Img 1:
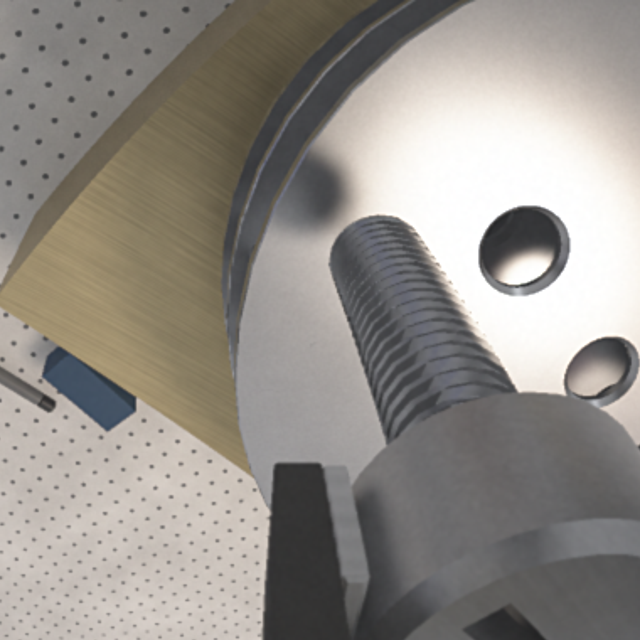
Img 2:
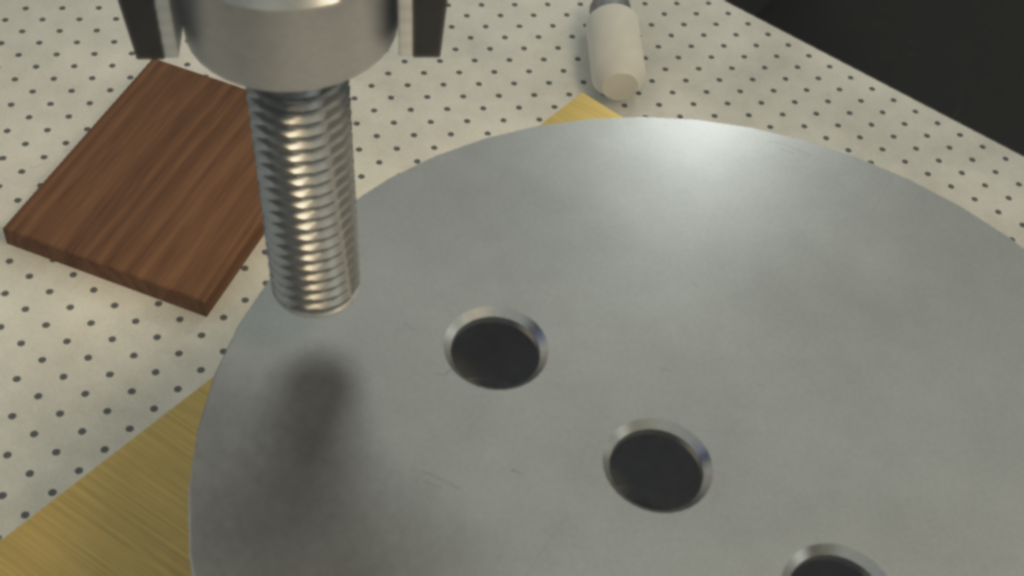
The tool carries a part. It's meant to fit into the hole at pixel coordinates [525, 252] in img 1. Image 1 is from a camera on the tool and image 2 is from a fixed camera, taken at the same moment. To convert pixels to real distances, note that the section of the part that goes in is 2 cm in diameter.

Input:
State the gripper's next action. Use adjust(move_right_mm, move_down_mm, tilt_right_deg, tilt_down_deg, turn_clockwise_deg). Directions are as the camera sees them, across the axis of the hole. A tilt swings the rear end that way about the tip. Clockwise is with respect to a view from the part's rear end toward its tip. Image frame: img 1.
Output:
adjust(41.5, 2.5, 3, 0, 0)
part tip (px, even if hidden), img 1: (377,258)
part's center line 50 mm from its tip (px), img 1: (446,404)
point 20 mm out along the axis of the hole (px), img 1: (562,290)
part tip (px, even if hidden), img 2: (316,286)
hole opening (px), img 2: (496,347)
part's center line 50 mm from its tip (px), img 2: (300,119)
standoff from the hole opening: 18.2 mm
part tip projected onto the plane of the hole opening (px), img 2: (317,336)
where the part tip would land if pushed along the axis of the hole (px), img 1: (356,226)
